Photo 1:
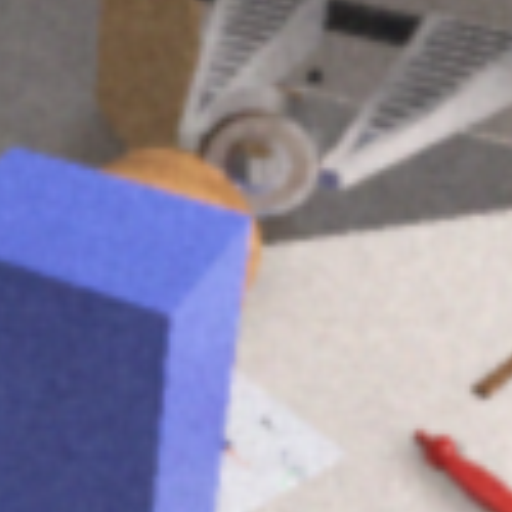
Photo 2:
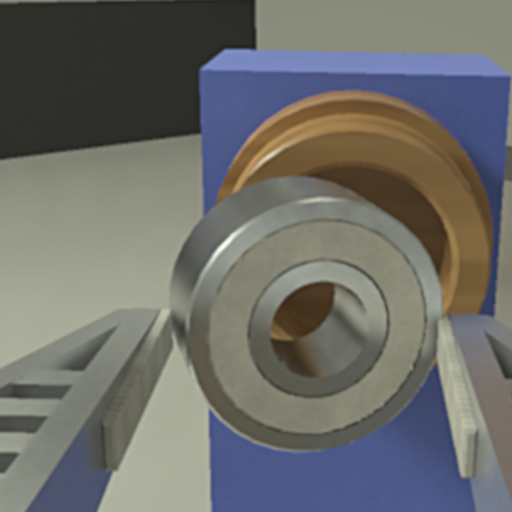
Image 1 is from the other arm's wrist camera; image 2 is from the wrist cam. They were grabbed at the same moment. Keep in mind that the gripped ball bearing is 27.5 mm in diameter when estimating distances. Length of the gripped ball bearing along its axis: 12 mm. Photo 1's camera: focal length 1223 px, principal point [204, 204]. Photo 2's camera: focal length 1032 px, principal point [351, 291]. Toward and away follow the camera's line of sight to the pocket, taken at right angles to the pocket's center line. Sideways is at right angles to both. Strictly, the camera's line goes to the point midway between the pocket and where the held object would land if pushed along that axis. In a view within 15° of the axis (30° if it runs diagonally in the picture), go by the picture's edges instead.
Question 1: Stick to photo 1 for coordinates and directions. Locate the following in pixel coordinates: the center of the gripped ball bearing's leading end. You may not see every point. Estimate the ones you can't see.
[256, 164]
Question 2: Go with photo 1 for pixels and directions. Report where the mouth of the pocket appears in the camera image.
[173, 233]
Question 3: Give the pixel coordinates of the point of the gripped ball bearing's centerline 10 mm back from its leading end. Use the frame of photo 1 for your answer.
[259, 143]
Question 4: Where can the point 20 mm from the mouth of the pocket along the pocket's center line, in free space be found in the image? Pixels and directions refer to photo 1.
[210, 192]
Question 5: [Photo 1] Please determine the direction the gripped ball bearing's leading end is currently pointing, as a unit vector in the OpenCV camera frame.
[-0.10, 0.52, -0.85]
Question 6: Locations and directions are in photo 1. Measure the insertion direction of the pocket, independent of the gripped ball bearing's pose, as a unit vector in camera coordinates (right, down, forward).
[-0.39, 0.43, -0.81]
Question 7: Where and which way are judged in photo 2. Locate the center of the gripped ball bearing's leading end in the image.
[290, 296]
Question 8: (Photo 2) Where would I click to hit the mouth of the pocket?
[352, 266]
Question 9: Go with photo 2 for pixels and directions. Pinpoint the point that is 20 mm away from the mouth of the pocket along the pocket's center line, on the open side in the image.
[352, 313]
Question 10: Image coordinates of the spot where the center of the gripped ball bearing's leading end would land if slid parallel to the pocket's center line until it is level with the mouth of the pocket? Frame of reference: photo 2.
[302, 230]
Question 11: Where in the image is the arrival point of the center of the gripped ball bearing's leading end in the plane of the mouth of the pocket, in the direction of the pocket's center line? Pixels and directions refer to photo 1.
[206, 221]
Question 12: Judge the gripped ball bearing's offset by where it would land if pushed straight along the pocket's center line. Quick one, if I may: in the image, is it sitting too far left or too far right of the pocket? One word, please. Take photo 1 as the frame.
right
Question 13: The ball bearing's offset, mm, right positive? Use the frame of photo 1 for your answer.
3 mm
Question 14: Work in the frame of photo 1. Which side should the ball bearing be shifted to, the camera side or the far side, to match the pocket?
The far side, 8 mm.
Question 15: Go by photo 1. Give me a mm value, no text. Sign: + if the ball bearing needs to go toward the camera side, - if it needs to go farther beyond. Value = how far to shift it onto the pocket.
-8
